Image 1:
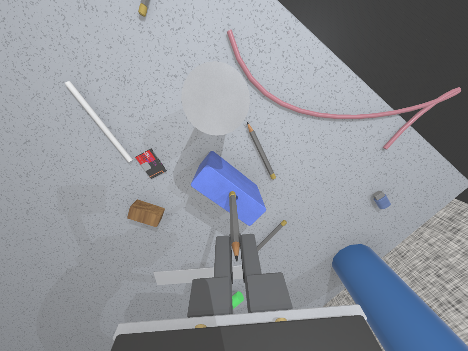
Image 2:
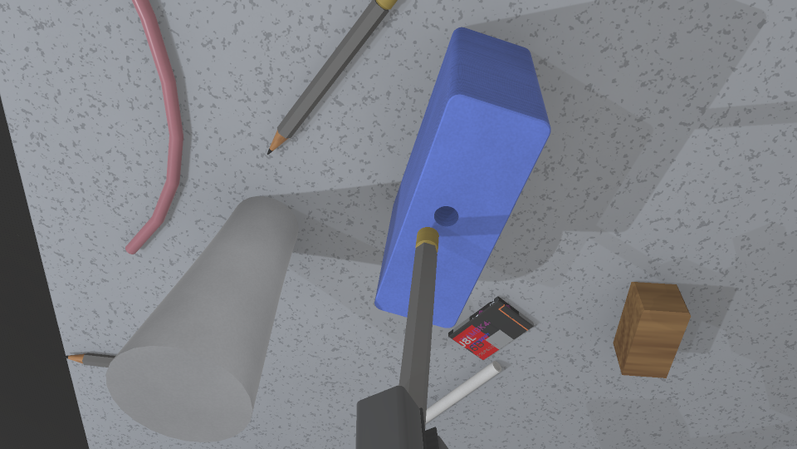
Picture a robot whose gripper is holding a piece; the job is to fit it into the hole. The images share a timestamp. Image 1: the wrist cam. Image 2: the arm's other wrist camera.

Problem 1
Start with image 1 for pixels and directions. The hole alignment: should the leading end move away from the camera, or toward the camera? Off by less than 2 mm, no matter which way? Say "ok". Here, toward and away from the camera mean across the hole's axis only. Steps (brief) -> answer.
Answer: Image 1: leading end at [232, 193], hole at [234, 197]
Image 2: leading end at [428, 234], hole at [446, 216]
Let g be the gap along the axis, d the offset away from image 1's camera, and s the offset to the right in image 1
s ≈ -2.0 mm
In image 1 it looks -4.8 mm out along the axis: 0.48 g + 0.87 d + 0.01 s = -4.8
In image 2 it looks 5.9 mm out along the axis: 0.56 g - 0.38 d - 0.73 s = 5.9
Solving: g = 3.1 mm, d = -7.2 mm
Answer: away

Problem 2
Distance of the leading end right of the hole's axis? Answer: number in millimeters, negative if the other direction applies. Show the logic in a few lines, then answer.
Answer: Leading end at [232, 193], hole at [234, 197]
Gap along the axis ≈ 3.1 mm
Pushed straight in, it lands at [232, 192]
Its miss has a component of 1.8 px left
Scale that way ≈ 0.9 px/mm
Offset = 1.8 / 0.9 = 2.0 mm
Answer: -2.0
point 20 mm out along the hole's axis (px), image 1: [235, 207]
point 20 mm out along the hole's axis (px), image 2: [444, 255]
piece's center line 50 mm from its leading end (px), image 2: [416, 353]
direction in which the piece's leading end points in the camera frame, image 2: [0.09, -0.57, 0.82]
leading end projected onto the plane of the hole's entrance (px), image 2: [428, 228]
